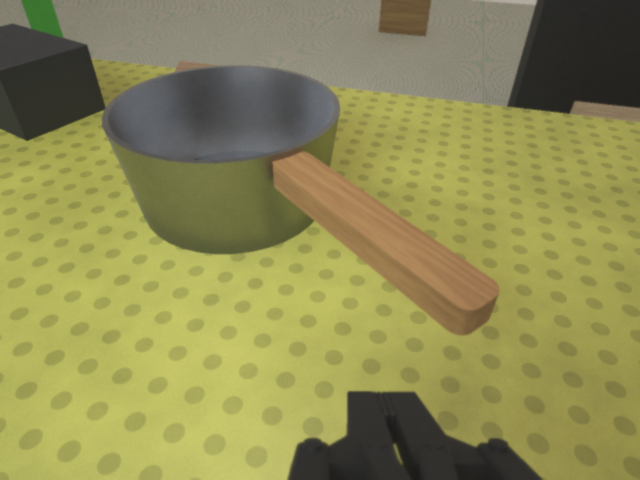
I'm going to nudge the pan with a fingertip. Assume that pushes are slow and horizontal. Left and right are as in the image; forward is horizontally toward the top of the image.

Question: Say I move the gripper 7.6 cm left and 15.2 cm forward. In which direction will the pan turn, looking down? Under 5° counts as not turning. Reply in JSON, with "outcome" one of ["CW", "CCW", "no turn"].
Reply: {"outcome": "CW"}
